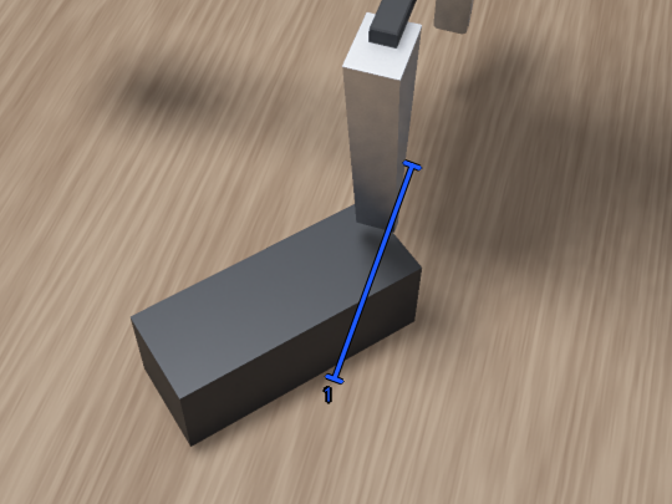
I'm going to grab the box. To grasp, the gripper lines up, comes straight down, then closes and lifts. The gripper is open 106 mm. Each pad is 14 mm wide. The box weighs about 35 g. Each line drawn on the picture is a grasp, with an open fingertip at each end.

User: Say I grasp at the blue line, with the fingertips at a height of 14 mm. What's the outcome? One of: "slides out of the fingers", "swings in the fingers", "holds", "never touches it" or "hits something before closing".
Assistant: slides out of the fingers
